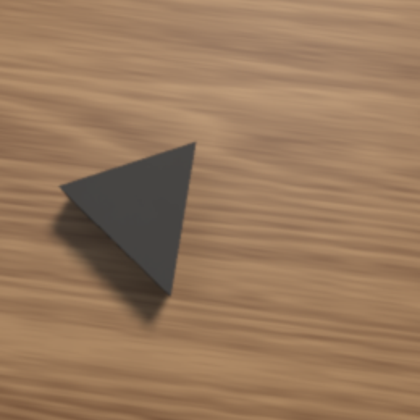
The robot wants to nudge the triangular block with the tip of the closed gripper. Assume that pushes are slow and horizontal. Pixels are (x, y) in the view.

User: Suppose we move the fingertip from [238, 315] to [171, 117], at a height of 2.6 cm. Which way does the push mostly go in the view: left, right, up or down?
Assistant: up

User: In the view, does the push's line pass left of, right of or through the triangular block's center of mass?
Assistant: Right of it

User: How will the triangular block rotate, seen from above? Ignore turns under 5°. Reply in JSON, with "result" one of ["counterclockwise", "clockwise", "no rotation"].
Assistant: {"result": "counterclockwise"}
